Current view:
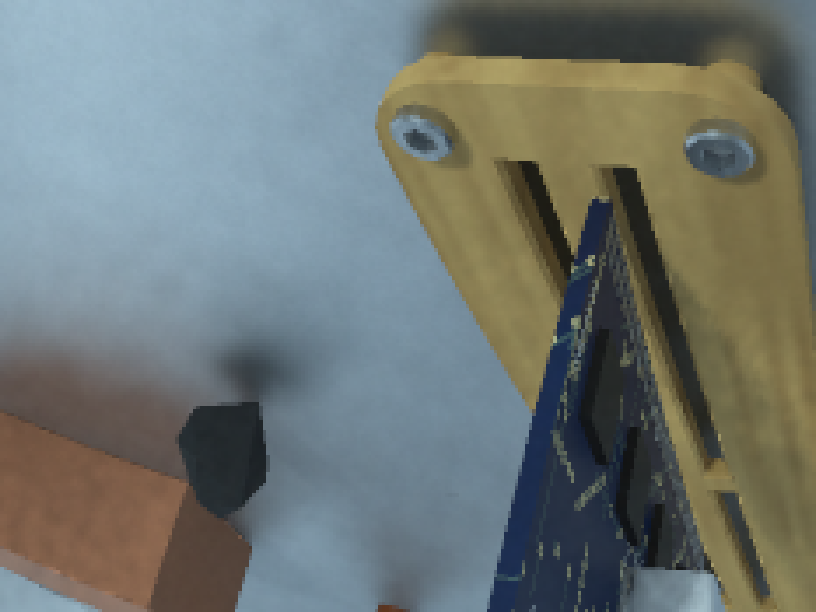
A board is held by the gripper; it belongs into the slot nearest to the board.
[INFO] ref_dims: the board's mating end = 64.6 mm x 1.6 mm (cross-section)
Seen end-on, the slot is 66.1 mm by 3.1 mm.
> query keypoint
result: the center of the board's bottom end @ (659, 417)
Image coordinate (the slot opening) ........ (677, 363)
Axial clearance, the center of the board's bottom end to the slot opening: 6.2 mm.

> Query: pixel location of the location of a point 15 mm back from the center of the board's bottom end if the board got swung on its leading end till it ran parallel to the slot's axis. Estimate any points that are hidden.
(638, 554)
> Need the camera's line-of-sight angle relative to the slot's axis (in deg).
64°
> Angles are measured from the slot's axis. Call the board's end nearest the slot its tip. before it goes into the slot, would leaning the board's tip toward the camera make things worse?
no
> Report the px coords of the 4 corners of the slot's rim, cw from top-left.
(597, 169), (634, 171), (729, 478), (706, 476)
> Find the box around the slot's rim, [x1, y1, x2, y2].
[597, 169, 729, 478]
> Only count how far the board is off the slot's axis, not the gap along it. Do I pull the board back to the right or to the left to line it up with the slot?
right
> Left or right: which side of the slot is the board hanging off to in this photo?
left
